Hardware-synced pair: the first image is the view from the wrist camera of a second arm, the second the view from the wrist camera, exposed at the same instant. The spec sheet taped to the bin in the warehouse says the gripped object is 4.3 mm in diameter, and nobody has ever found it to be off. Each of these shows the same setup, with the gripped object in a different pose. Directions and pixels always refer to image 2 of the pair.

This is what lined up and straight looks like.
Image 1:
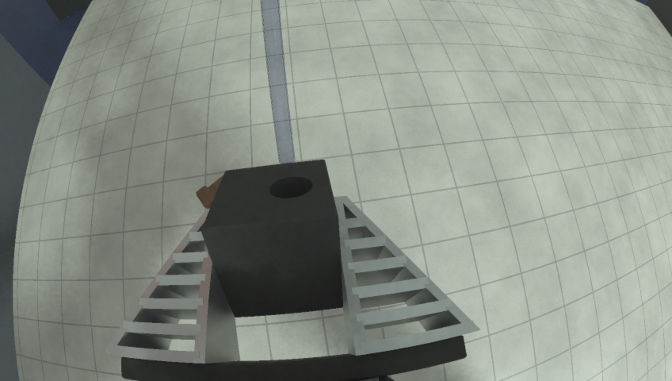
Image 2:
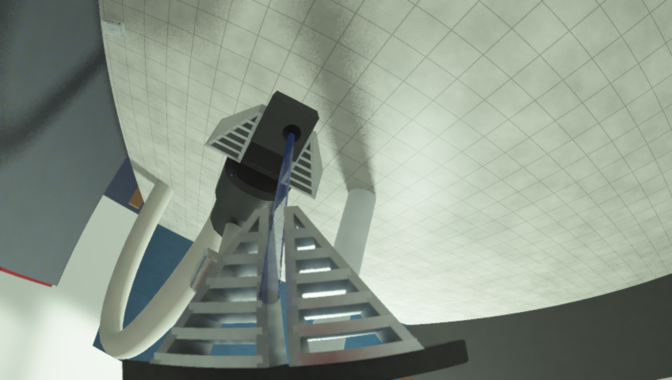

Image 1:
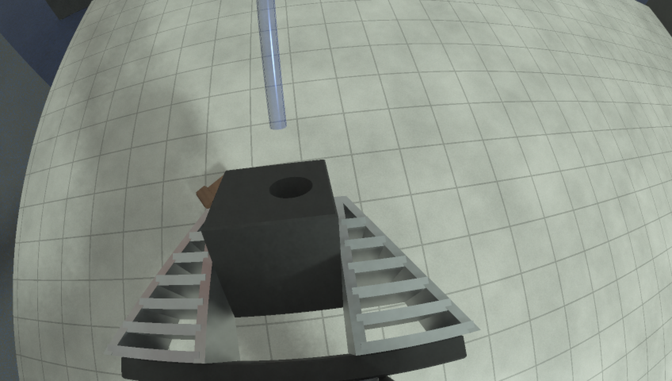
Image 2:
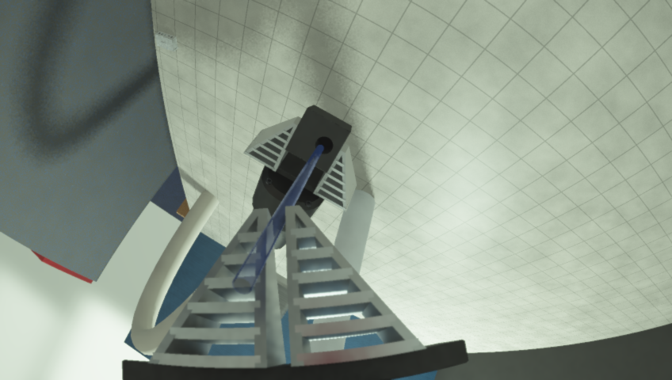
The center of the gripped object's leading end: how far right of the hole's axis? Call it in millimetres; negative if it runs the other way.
-0.5

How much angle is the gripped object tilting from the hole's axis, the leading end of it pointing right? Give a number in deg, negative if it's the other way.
0

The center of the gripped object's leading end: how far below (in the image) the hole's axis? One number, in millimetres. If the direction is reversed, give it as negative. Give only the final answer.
-1.4
